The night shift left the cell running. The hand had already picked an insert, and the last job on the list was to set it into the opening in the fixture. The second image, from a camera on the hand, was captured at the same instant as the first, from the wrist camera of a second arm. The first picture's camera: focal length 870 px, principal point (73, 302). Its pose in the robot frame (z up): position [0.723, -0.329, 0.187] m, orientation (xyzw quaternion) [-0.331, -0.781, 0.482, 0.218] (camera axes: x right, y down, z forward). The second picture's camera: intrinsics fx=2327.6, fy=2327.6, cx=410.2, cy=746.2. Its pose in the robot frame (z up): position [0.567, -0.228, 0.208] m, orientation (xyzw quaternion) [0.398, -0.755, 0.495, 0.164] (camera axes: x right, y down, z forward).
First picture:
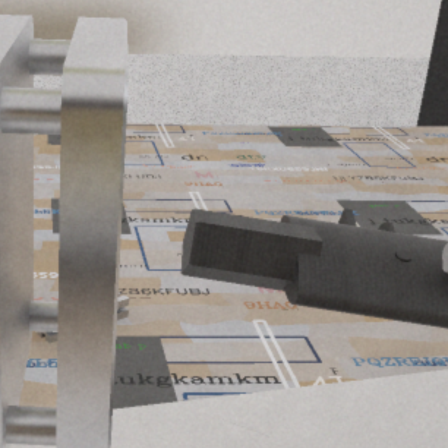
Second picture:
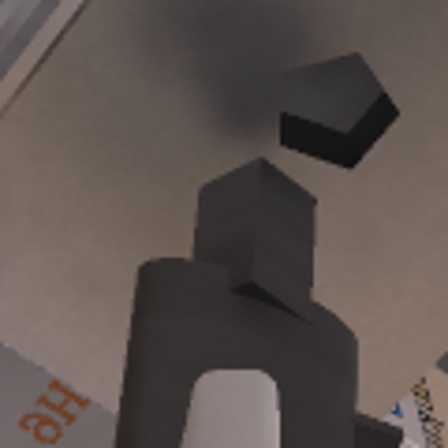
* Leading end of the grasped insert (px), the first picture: (187, 242)
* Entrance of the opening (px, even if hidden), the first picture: (121, 183)
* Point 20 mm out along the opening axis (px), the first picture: (272, 188)
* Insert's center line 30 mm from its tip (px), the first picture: (407, 276)
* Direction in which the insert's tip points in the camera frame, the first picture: [-0.99, -0.15, -0.04]
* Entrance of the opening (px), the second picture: (334, 111)
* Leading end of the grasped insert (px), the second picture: (257, 205)
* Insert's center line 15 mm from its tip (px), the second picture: (248, 321)
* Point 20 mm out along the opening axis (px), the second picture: (348, 228)
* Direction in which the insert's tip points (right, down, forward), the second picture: [0.00, -0.73, 0.69]
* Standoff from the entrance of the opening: 9 mm
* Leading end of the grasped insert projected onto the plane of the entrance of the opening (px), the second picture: (254, 153)
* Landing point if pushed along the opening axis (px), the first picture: (118, 239)
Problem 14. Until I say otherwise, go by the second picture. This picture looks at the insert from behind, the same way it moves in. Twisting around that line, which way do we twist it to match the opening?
Clockwise.
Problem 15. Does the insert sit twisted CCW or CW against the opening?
It sits twisted 16° CCW.
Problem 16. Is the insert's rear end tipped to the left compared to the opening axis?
Yes
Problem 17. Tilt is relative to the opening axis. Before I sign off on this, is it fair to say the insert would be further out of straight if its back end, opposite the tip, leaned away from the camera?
Yes
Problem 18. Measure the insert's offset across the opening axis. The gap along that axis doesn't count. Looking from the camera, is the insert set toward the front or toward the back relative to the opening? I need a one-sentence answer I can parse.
It is set toward the back.
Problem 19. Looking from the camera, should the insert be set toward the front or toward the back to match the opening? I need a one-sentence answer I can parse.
It should be set toward the front.
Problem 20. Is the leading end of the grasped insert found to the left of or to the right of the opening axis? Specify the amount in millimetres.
Left, 7 mm
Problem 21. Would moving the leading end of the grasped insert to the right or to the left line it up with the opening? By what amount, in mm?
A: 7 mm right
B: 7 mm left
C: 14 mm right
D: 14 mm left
A
